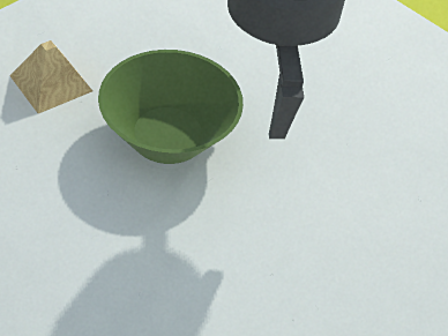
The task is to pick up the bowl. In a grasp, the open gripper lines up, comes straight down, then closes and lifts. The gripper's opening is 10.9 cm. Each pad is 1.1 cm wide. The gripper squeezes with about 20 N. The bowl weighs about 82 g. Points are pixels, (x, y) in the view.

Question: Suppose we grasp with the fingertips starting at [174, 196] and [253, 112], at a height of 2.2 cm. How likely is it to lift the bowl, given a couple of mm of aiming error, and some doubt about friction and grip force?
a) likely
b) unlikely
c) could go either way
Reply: b
